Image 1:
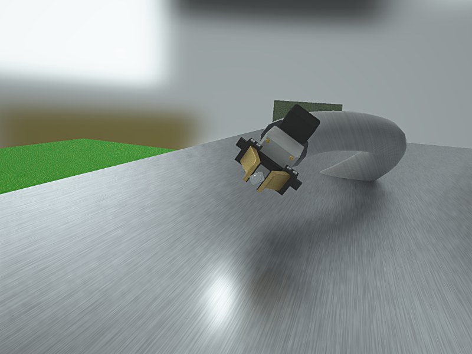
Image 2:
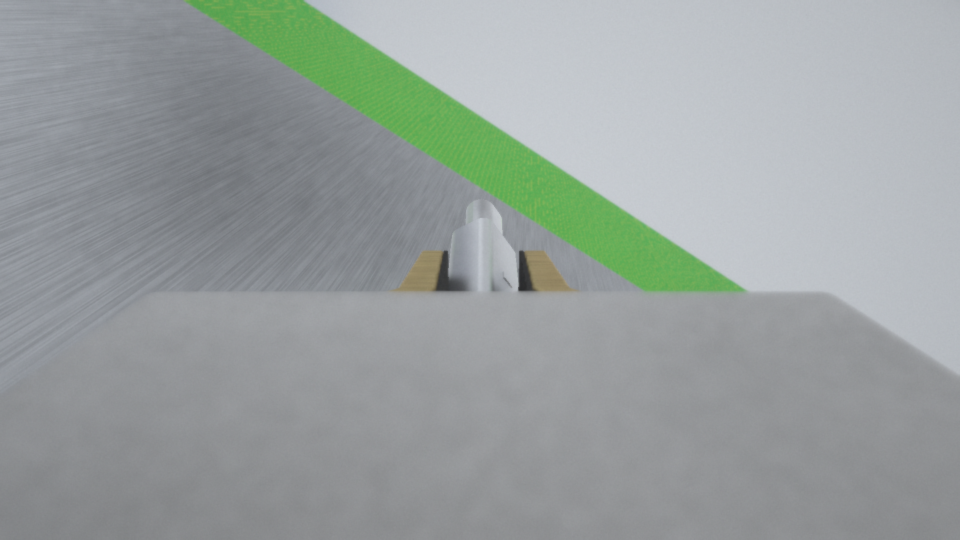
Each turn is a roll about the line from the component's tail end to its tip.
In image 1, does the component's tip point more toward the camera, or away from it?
Toward
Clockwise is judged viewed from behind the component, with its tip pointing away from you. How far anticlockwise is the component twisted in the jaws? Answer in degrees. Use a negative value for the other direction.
31
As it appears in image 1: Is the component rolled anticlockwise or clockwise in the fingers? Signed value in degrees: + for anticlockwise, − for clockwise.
-31
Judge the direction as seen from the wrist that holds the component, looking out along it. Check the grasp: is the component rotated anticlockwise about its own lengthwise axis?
Yes
